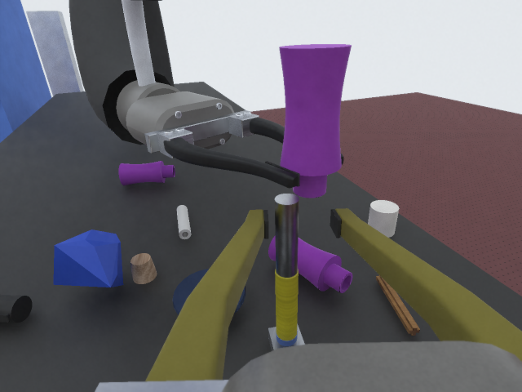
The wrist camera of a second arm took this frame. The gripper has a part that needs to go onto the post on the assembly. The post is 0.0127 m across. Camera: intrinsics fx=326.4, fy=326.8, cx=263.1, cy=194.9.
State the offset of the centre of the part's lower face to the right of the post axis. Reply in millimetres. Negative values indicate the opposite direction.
11.9

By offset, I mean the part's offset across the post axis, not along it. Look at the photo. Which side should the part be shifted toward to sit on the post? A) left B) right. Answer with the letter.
A

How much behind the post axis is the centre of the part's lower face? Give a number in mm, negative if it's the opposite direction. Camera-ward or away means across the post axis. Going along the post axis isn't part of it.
9.9

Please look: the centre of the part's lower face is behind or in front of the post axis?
Behind
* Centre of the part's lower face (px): (309, 190)
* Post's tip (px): (286, 198)
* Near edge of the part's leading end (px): (309, 198)
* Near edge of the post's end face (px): (286, 204)
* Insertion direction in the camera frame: [0.03, 0.89, 0.46]
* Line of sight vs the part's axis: 63.5°
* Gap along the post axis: 0.1 mm
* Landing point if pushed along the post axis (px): (309, 190)
